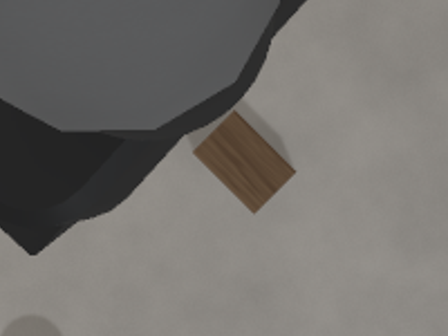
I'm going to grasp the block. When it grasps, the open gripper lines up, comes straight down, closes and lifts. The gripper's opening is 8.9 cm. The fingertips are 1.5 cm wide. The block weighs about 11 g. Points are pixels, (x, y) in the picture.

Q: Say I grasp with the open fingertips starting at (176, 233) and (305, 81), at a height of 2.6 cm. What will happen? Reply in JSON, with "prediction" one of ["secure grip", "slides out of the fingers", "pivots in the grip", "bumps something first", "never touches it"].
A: {"prediction": "never touches it"}
